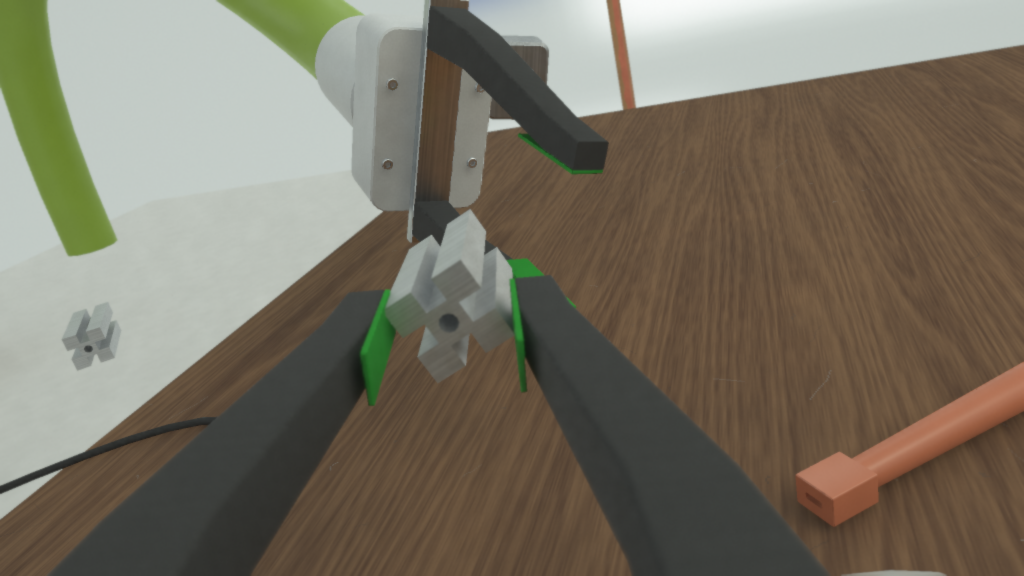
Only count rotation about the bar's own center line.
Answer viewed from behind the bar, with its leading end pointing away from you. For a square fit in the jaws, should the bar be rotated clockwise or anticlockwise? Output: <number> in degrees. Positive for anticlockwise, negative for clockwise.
-29
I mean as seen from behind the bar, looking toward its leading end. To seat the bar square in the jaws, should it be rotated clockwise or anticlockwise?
clockwise
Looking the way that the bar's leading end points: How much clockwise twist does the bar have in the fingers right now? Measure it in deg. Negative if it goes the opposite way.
-29
